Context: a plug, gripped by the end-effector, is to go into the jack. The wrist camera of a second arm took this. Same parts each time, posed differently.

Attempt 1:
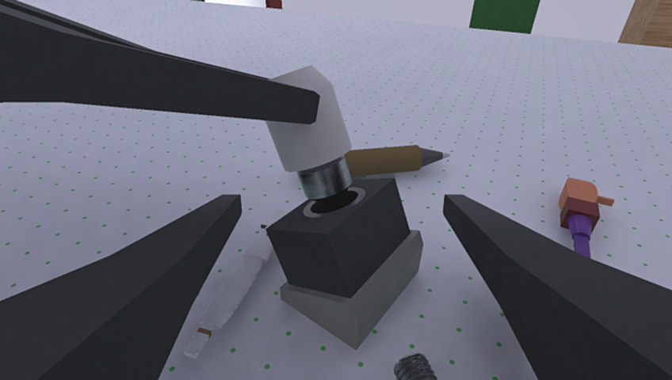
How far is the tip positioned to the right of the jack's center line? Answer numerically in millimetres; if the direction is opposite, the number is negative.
-0.2

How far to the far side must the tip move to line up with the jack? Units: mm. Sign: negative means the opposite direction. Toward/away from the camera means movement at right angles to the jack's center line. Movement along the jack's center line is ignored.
0.0

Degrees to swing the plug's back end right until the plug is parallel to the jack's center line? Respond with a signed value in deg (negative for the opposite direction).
0.0
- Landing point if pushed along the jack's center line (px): (333, 201)

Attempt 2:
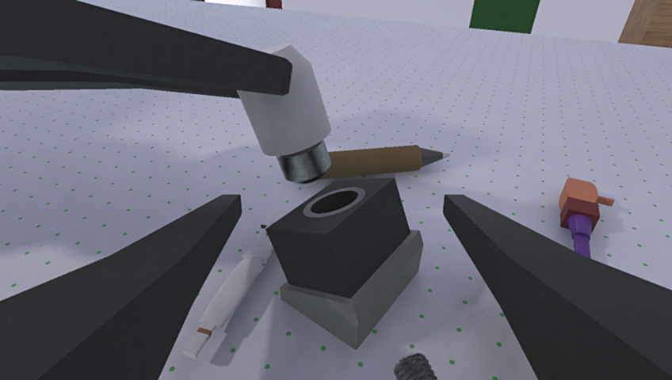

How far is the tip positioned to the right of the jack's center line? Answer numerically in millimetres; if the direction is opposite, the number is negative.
-4.8

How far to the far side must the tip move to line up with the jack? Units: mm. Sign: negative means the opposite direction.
-3.3

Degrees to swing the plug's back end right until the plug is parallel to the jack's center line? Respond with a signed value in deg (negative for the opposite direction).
-0.3
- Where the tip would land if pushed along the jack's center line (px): (320, 203)

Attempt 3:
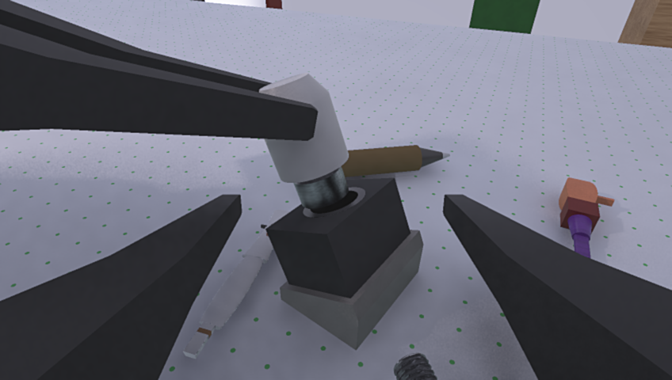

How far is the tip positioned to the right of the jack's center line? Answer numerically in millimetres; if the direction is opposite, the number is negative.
-2.3

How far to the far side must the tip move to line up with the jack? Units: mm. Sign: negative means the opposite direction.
1.0

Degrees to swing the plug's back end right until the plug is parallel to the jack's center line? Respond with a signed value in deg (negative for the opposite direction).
0.0
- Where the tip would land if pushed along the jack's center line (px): (328, 204)

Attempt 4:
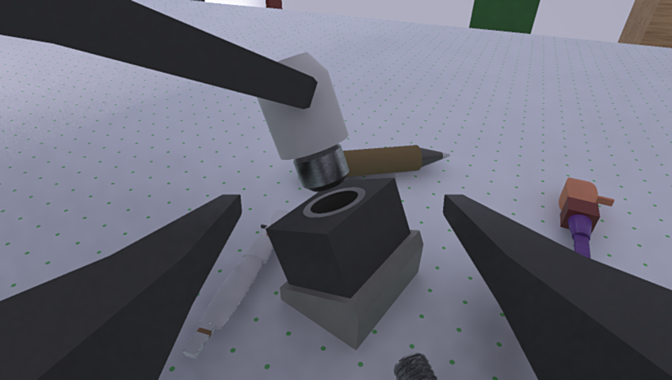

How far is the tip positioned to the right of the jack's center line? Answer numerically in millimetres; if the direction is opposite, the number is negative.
-0.1

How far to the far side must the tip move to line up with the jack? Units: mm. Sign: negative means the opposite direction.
-0.1

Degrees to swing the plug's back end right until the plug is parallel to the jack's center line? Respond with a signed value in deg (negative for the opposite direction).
0.0
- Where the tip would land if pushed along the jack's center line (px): (334, 201)

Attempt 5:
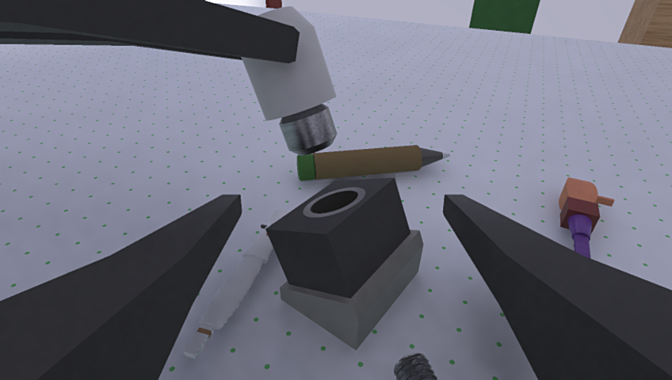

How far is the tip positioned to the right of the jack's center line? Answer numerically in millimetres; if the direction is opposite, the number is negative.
0.0

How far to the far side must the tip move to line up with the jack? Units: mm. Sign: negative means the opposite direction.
0.0

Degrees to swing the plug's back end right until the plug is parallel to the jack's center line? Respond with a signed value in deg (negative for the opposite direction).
0.0
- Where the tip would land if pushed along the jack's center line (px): (334, 201)

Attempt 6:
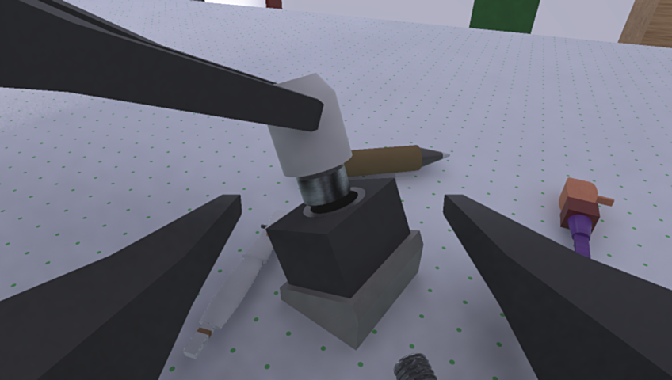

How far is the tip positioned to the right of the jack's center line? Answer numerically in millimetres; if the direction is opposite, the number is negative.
-1.7

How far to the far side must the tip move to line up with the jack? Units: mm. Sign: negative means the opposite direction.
0.0

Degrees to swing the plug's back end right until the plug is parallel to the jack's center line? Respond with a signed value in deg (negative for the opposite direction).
-2.8
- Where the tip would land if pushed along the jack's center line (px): (329, 203)

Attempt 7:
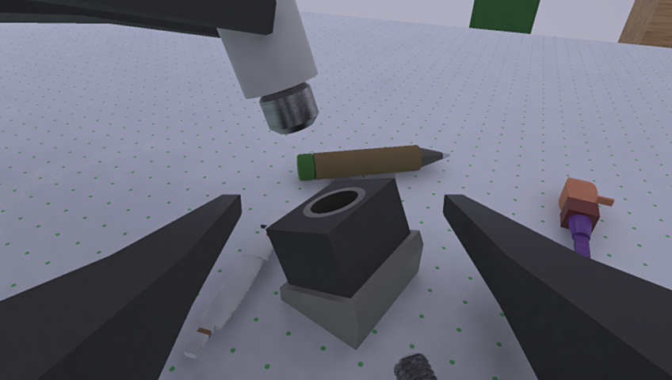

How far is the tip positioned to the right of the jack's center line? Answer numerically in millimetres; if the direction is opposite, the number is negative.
-3.4

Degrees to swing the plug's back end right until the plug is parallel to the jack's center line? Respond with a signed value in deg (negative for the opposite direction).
-0.3
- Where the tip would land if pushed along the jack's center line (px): (324, 204)

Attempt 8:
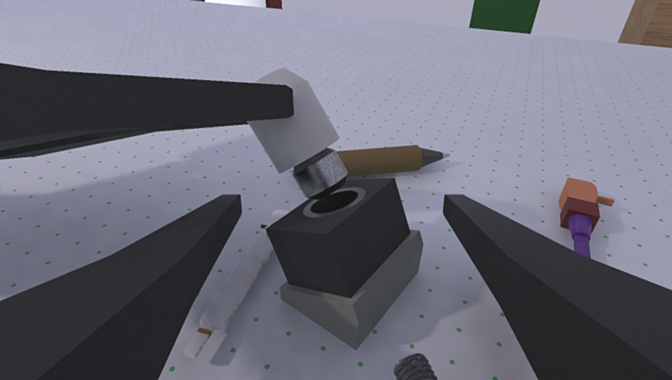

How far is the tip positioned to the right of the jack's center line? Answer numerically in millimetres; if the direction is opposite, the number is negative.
0.0

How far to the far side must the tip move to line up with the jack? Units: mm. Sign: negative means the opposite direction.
0.0

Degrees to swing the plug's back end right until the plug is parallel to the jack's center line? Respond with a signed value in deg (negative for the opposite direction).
11.0
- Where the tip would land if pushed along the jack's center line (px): (334, 201)
